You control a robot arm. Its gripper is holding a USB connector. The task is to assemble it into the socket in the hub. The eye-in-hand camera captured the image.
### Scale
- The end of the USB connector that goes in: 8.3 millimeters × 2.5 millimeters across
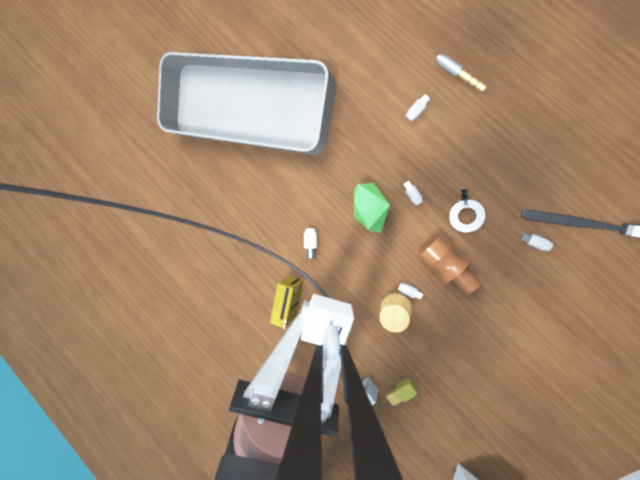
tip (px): (328,325)
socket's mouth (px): (337,333)
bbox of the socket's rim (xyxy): [333, 326, 341, 339]
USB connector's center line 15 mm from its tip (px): (331,343)
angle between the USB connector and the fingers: 5 degrees
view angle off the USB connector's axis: 38 degrees
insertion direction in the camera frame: [0.00, -0.30, 0.95]
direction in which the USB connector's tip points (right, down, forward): [-0.05, -0.38, 0.92]
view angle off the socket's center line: 35 degrees
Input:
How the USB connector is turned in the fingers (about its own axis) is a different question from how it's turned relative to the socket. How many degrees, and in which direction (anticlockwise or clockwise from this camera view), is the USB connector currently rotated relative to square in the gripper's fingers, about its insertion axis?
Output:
17°, clockwise
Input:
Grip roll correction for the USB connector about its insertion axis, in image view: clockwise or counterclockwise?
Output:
counterclockwise
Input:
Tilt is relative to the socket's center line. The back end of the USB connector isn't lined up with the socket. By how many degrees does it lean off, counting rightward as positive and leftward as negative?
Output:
+2°
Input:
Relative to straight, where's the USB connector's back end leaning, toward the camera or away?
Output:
It's leaning away from the camera.
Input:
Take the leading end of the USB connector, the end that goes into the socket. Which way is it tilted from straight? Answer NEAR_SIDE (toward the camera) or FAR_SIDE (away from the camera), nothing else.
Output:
NEAR_SIDE
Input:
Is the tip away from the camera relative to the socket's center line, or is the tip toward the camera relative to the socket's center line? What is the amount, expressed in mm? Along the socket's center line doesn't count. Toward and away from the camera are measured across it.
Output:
7 mm toward
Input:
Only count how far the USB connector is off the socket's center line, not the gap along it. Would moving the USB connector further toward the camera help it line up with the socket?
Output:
No
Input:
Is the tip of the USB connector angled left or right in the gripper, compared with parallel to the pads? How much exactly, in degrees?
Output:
3 degrees left
